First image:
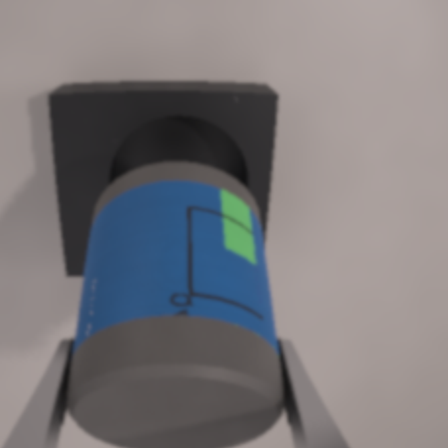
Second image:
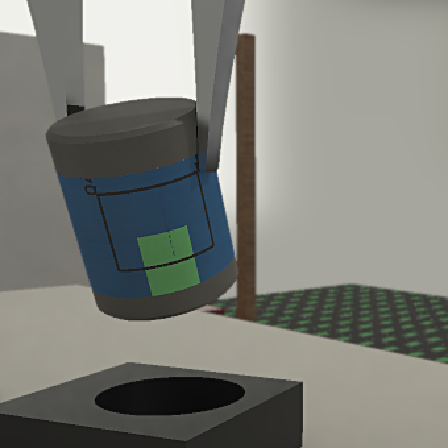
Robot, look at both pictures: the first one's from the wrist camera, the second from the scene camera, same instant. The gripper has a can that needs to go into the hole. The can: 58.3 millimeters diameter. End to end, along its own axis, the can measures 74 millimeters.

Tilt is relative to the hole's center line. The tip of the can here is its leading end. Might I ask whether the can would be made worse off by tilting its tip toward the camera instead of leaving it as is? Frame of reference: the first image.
Yes

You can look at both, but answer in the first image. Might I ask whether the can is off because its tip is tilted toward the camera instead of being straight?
Yes

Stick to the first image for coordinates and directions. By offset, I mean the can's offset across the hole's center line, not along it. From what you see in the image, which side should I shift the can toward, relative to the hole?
The right

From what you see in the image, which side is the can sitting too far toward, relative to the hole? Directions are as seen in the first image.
The left

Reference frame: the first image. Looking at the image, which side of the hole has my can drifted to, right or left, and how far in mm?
Left, 1.1 mm
